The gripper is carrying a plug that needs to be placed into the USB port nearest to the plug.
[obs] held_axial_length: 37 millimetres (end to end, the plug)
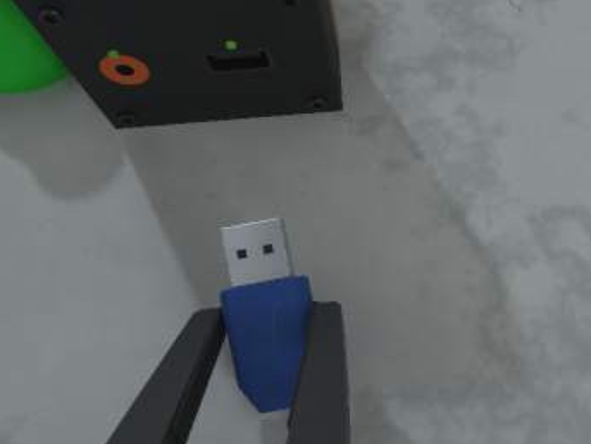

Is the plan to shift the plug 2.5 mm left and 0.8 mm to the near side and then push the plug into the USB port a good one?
Not yet. Swing the plug's tail end 10 degrees left and 19 degrees to the near side, pivoting on its tip. Twist it 3 degrees clockwise, as seen from its tail end. Then make that move, and guide it straight in.

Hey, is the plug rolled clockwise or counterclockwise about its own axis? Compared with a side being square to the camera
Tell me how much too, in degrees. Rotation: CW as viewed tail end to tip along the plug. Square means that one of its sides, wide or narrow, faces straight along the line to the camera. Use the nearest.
counterclockwise, 14 degrees
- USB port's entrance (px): (238, 61)
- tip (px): (252, 223)
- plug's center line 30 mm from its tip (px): (281, 370)
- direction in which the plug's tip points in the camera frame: [-0.18, -0.98, -0.04]
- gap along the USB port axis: 38.3 mm
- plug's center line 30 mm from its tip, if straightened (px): (254, 370)
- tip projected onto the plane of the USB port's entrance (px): (250, 64)
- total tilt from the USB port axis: 21 degrees
